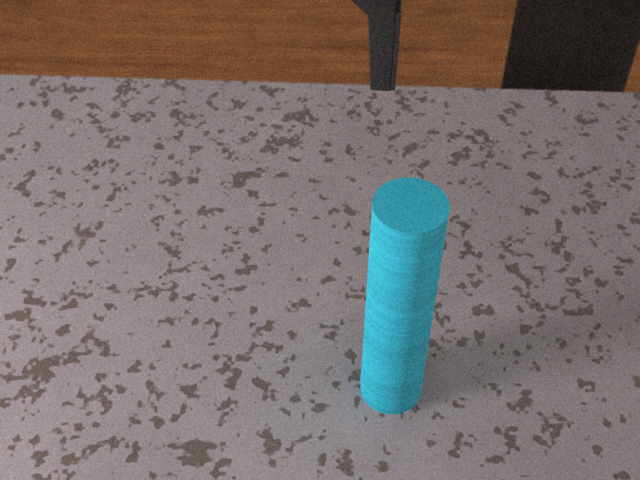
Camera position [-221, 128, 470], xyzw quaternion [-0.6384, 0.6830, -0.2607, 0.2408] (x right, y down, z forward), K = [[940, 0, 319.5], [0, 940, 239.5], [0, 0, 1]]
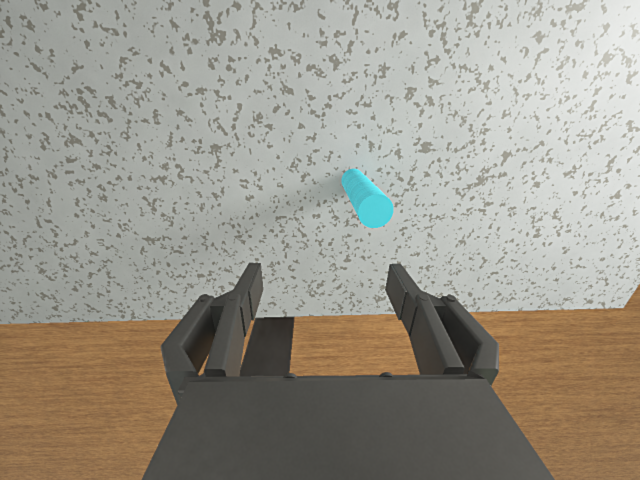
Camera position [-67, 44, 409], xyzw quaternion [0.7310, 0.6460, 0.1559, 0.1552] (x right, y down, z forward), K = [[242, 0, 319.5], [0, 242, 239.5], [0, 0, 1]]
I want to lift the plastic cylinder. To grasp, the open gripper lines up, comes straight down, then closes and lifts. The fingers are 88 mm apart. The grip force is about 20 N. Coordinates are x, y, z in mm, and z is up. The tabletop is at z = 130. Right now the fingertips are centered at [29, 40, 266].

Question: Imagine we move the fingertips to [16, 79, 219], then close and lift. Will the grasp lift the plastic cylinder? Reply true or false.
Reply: false

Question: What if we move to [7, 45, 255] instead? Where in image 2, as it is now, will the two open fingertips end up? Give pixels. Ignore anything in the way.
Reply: [264, 240] and [389, 241]

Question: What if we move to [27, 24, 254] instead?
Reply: [243, 266] and [361, 267]
